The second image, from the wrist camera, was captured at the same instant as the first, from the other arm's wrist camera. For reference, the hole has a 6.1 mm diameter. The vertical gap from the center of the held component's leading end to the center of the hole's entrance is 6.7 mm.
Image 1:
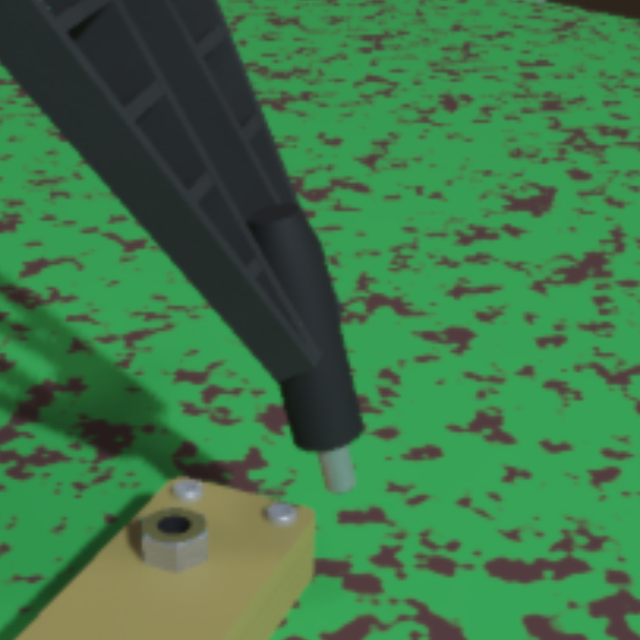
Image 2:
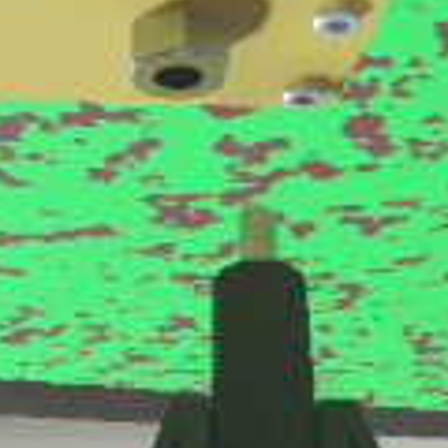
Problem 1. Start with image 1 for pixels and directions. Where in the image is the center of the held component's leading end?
(341, 488)
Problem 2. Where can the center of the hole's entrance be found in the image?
(174, 525)
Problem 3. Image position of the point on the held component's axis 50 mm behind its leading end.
(277, 221)
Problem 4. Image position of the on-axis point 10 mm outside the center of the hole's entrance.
(173, 475)
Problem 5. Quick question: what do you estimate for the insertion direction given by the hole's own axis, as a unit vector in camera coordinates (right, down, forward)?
[-0.01, 0.89, 0.46]
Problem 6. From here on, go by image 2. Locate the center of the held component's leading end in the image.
(256, 211)
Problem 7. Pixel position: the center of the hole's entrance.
(178, 77)
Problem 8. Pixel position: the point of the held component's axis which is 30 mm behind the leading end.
(263, 437)
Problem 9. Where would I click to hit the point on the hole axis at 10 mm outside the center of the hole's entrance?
(180, 156)
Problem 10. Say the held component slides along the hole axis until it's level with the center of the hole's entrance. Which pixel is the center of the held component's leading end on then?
(253, 166)
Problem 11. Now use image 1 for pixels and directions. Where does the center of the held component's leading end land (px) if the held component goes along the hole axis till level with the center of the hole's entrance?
(340, 520)
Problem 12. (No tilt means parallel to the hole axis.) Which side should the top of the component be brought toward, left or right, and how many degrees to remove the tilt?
Right, 14°
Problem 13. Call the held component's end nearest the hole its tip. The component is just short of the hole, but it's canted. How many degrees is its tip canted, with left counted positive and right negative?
-14°
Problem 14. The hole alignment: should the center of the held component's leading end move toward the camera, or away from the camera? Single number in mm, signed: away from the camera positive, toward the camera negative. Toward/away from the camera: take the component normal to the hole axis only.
-2.0
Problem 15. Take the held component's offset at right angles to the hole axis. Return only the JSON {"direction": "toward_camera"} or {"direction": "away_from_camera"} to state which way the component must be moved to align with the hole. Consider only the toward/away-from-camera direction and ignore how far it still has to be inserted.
{"direction": "toward_camera"}
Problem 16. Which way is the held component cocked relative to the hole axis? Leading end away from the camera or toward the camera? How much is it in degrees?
toward, 1°
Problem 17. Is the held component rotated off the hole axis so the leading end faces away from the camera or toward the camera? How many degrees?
toward, 1°
